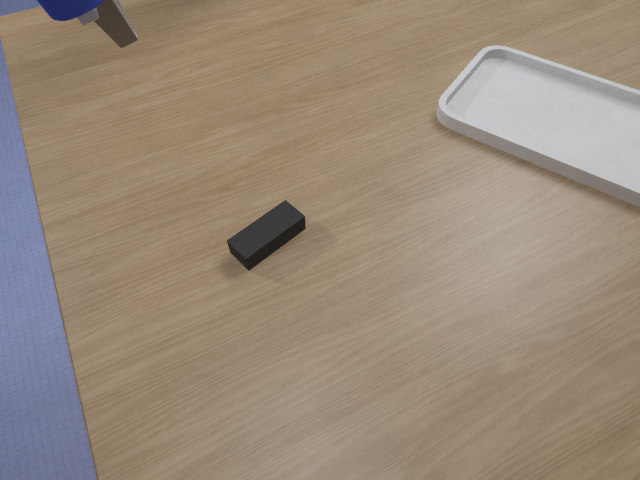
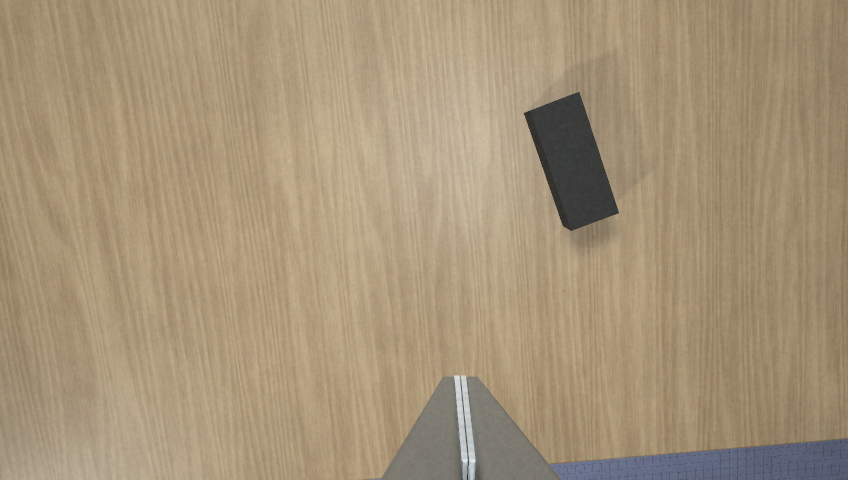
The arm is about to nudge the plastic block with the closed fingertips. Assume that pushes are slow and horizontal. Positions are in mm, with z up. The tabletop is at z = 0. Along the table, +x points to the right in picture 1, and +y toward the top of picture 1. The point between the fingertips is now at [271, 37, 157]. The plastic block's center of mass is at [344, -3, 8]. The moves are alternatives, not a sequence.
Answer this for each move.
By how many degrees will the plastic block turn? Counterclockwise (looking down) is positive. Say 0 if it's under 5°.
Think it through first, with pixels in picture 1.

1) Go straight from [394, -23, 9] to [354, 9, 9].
Center of mass: [267, 234]
Path: [328, 253] to [280, 222]
Looking along the push, its line passes 15 mm right of the center of mass.
Pushing on the right turns it counterclockwise.
Answer: 35

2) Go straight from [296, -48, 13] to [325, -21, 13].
Center of mass: [267, 234]
Path: [199, 279] to [241, 250]
The line of the push goes through the center of mass.
That leaves almost no lever to turn it.
Answer: 0

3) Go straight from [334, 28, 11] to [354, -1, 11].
Center of mass: [267, 234]
Path: [257, 203] to [279, 231]
Looking along the push, its line passes 9 mm left of the center of mass.
Pushing on the left turns it clockwise.
Answer: -32
